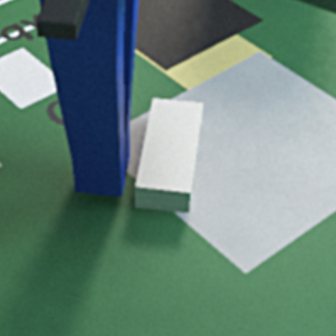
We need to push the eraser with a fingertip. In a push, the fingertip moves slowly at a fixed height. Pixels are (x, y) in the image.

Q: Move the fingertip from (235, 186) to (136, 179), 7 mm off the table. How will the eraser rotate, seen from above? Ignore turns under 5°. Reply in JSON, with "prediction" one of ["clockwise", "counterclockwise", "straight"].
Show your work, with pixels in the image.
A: In the image, it goes mostly left.
The center of mass is at (170, 153).
The push's line passes below the center of mass.
Pushing left, below the center of mass, turns it clockwise.
Answer: {"prediction": "clockwise"}
